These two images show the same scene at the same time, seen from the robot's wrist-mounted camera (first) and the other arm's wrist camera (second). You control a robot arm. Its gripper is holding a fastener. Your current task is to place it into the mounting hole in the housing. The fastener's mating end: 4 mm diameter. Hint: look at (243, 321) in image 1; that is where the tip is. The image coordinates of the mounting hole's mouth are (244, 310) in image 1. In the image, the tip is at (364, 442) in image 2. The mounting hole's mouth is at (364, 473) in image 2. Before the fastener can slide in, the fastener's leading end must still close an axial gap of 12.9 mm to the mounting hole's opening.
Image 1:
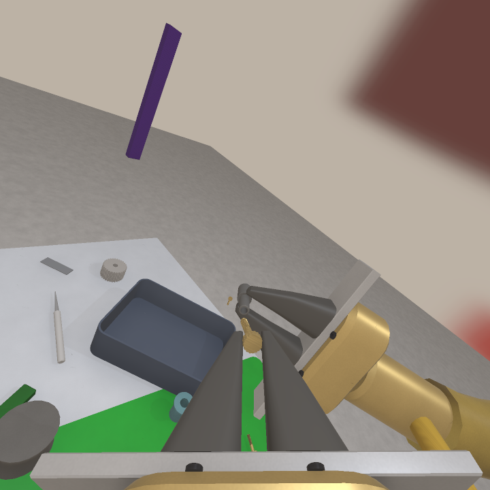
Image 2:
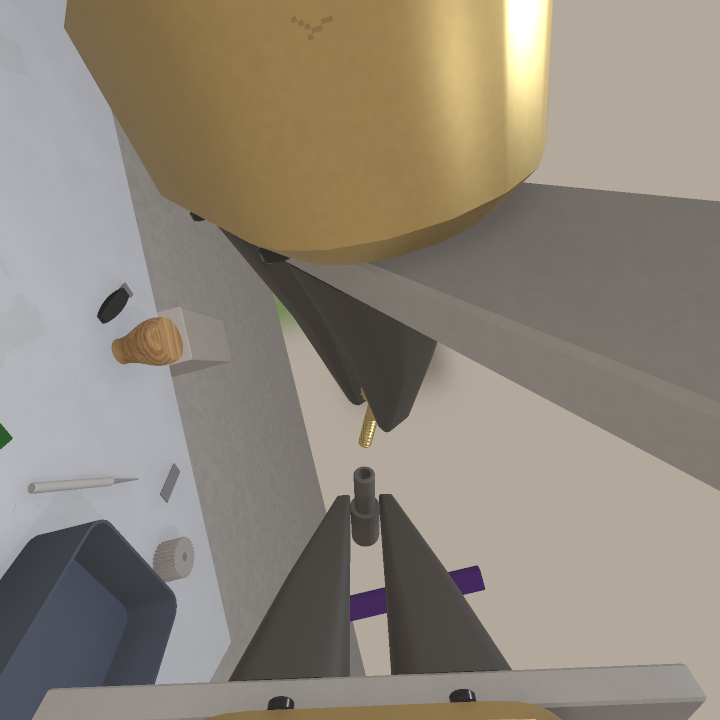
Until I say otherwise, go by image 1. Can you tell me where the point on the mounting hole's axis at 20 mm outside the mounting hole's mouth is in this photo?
(243, 329)

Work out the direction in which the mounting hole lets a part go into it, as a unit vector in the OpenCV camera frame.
[0.00, -0.23, 0.97]

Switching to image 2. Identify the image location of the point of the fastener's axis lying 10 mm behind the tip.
(370, 420)

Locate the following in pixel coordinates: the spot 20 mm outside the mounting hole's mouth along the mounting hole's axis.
(363, 425)

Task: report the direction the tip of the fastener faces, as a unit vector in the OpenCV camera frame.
[-0.17, 0.78, 0.60]

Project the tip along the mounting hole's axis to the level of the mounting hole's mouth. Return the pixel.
(365, 473)

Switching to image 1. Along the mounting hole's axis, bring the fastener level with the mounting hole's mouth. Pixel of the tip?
(244, 309)

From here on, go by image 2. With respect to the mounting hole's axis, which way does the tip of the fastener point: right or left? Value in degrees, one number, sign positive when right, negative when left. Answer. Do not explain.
-11

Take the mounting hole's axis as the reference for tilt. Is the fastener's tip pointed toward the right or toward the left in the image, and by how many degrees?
Toward the left, 11°

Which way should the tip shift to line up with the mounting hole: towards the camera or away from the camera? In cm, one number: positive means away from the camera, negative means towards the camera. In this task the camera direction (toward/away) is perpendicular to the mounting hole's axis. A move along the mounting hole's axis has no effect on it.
-0.02

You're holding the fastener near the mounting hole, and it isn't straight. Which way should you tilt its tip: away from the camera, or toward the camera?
toward

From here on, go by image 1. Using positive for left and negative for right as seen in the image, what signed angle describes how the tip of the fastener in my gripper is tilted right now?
12°

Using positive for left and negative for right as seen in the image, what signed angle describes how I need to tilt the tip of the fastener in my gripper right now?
-12°
